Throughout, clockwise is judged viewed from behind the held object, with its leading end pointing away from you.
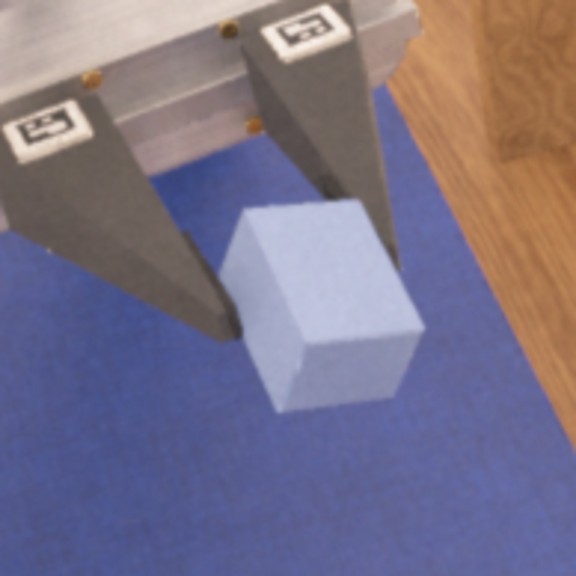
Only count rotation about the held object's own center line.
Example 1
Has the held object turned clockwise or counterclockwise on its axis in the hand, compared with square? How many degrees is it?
23 deg counterclockwise

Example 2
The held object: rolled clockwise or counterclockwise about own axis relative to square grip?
Counterclockwise
